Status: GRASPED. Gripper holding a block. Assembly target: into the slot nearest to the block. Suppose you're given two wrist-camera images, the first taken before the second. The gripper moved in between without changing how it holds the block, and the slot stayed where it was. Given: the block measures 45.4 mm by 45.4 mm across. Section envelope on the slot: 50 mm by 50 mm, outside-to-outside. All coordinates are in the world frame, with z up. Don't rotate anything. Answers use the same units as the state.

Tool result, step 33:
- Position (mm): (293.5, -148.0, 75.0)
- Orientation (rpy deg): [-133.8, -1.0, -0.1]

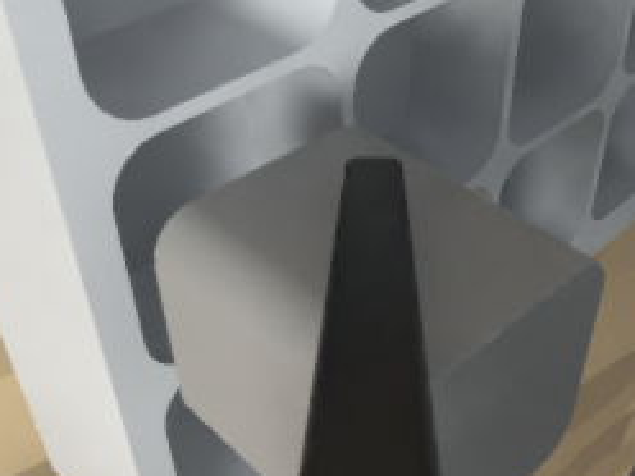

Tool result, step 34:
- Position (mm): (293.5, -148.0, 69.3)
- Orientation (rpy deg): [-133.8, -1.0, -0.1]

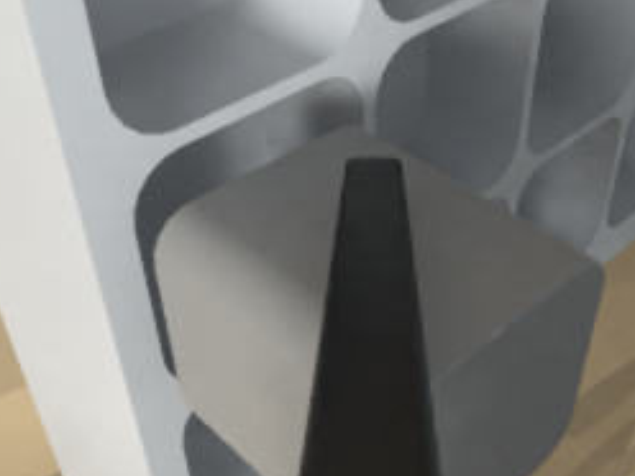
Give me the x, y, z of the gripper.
(293.5, -148.0, 69.3)

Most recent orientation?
[-133.8, -1.0, -0.1]
